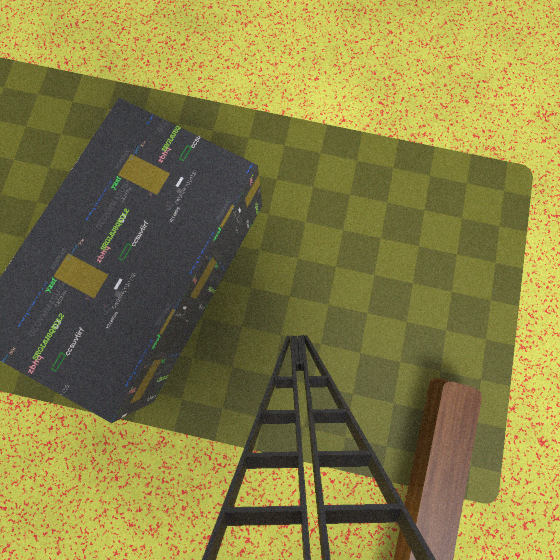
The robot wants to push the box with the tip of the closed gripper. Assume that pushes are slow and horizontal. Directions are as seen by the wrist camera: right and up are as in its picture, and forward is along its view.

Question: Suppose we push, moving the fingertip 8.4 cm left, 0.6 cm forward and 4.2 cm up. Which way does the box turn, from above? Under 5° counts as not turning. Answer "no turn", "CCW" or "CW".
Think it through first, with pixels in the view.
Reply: The push goes from [297, 338] to [135, 256].
In the view, it goes mostly left.
The center of mass is at [137, 260]. Projected to the push's height, it's at [124, 253].
The push's line passes through the center of mass.
Pushing left, through the center of mass, slides it with almost no turn.
Answer: no turn
